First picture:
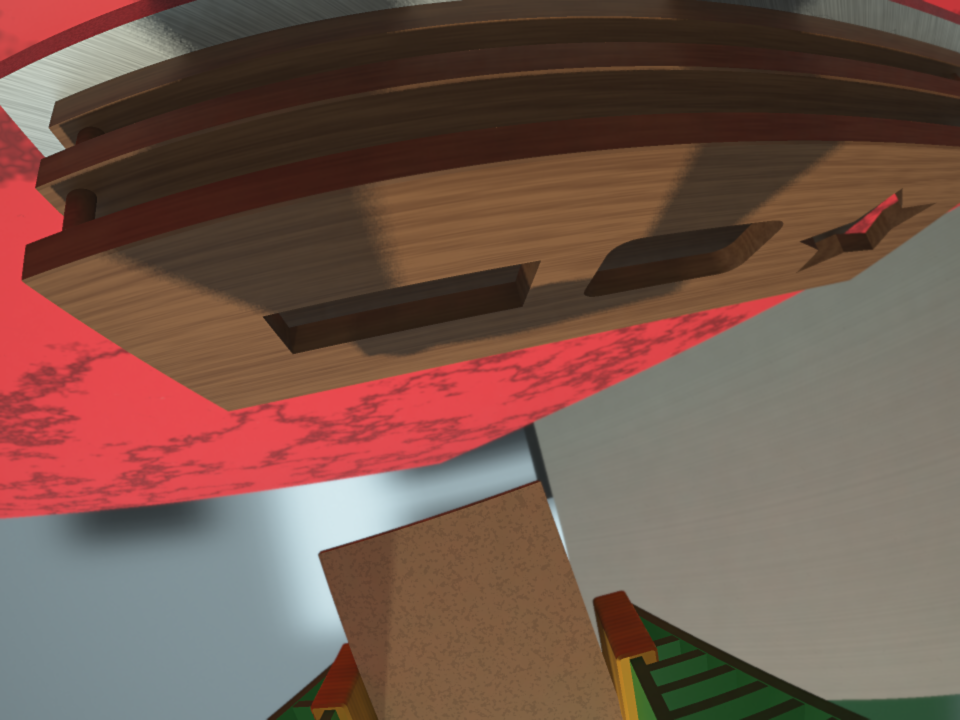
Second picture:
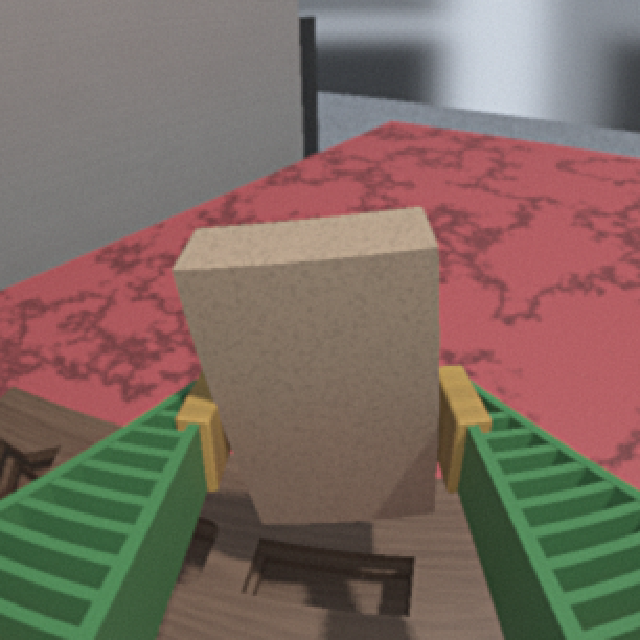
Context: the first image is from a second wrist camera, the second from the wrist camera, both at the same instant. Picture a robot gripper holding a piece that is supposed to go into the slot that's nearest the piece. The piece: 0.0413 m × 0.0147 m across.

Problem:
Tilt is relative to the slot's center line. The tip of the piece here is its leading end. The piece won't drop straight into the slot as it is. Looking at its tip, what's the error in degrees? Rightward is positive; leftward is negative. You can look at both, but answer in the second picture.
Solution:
+6°

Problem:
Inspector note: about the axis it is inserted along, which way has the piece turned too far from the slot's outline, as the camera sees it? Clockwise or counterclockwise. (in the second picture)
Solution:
counterclockwise

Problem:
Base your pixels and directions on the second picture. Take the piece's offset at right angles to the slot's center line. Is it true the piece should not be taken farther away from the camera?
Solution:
Yes

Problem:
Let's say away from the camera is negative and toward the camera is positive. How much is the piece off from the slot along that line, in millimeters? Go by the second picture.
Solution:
-7.9 mm

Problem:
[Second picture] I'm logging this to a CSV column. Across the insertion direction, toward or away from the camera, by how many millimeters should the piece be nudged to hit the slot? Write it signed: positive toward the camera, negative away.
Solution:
7.9

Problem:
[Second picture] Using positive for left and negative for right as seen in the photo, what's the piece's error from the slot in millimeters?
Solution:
-4.9 mm
